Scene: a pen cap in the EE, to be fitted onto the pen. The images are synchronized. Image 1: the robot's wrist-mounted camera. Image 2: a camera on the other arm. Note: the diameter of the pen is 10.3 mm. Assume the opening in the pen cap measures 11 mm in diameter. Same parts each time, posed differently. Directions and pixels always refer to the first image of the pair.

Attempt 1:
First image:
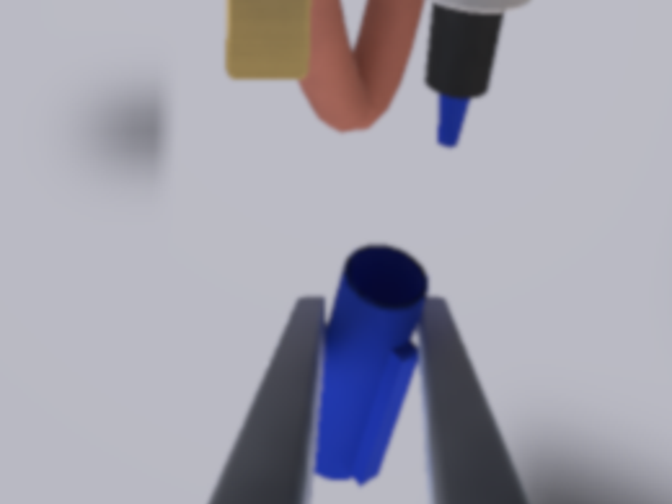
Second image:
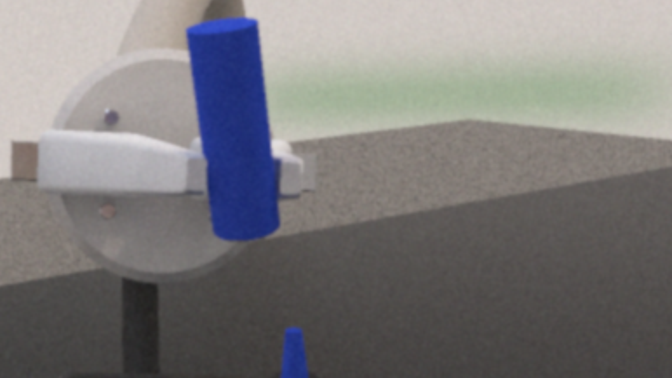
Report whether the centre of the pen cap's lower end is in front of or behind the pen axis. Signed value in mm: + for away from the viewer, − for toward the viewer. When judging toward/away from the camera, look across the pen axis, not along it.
-8.2
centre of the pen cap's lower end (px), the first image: (386, 275)

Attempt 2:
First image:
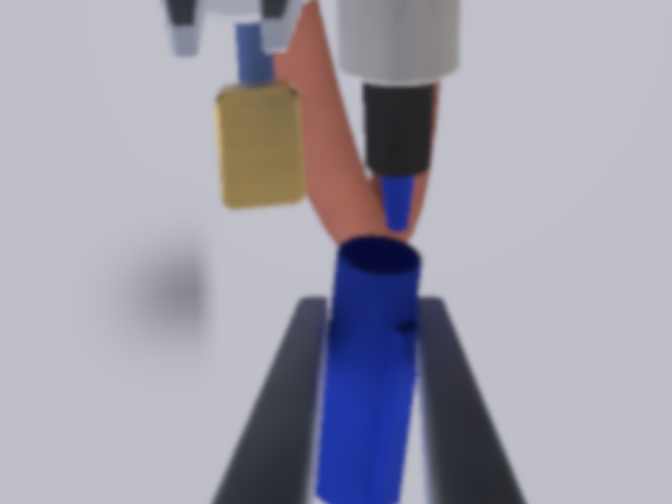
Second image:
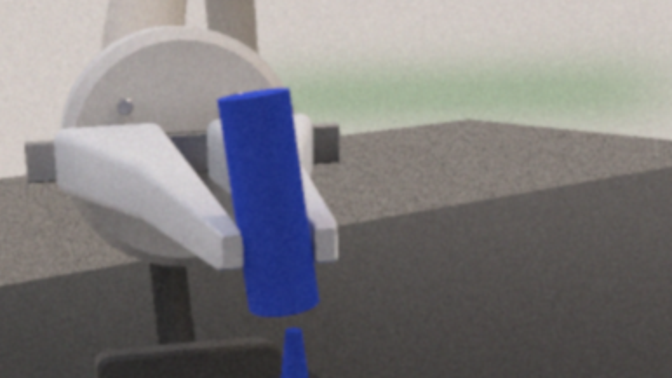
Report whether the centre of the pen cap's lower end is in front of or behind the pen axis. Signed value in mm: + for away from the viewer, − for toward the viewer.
3.5
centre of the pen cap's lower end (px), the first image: (379, 253)

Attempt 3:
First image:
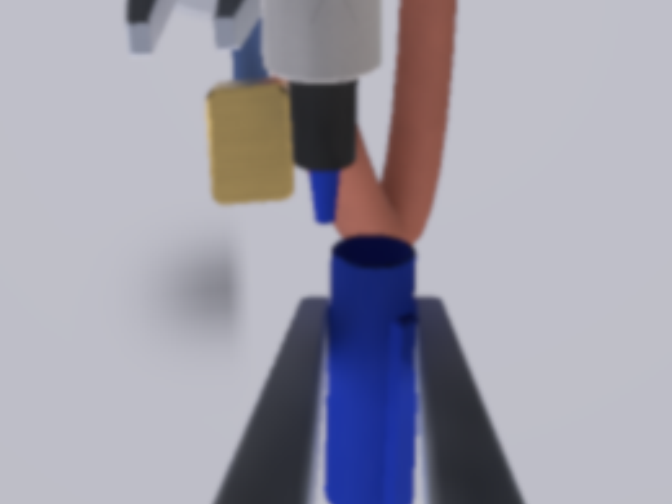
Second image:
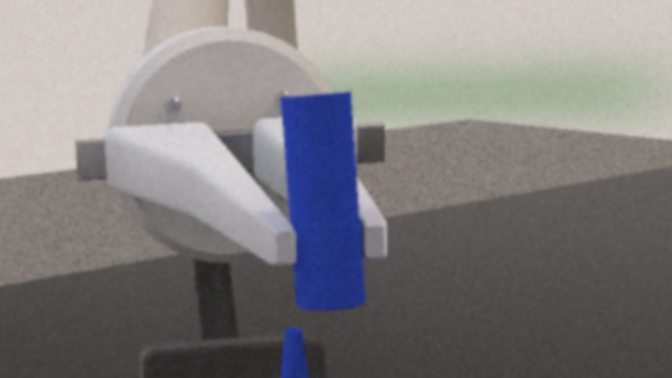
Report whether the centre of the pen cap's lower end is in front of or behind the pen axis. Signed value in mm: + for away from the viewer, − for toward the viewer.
-0.3
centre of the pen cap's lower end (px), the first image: (373, 249)
